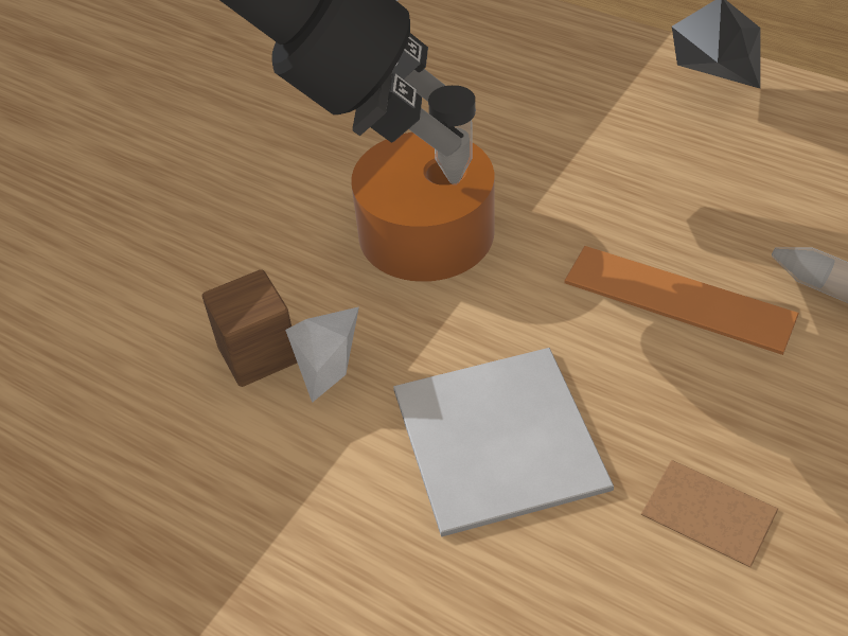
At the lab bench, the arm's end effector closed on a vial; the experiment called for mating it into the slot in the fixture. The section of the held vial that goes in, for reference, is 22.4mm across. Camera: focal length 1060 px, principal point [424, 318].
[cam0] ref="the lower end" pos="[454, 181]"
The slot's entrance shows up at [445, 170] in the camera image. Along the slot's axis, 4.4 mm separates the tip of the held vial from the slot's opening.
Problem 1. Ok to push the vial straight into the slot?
No. Move the vial 5.4 mm to the left and 16.1 mm further from the camera. Then guide it straight in.

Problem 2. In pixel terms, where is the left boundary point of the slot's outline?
[426, 171]

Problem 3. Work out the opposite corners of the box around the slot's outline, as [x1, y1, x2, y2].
[426, 158, 464, 183]

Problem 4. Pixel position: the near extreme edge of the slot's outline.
[445, 182]

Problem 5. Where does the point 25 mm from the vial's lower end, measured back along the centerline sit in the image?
[453, 150]

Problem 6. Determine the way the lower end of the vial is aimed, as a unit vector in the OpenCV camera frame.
[0.05, 0.66, 0.75]

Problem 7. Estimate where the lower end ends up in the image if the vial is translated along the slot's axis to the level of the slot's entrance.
[454, 187]

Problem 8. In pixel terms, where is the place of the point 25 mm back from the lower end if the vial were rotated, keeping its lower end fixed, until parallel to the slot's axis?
[453, 150]

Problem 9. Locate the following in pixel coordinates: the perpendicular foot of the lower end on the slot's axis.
[445, 164]

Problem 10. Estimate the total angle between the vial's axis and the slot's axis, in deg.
0
